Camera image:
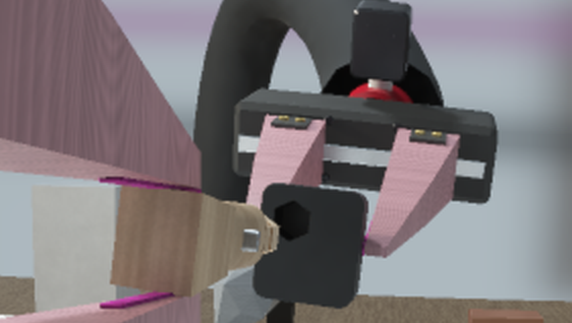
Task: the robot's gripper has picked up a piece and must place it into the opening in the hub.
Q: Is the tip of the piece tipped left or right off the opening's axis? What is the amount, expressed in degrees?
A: 0°
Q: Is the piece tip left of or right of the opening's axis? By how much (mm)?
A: left, 4.1 mm
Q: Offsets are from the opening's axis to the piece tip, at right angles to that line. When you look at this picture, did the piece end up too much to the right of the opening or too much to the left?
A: left
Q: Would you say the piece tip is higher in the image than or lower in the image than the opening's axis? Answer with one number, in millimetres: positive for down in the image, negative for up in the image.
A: 3.5
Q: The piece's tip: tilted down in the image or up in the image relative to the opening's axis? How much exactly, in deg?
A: down, 2°
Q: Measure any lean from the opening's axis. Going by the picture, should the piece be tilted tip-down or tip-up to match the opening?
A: tip-up
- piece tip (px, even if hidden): (259, 235)
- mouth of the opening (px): (291, 220)
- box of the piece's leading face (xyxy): [241, 215, 278, 255]
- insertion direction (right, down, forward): [0.17, -0.03, 0.98]
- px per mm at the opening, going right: 3.0
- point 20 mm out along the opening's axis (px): (278, 222)
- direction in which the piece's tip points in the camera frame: [0.18, 0.00, 0.98]
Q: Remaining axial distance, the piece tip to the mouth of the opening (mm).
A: Unclear when looking along the axis: about 11 to 36 mm. A look from the side would settle it.
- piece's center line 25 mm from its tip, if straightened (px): (237, 240)
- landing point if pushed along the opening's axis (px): (279, 231)
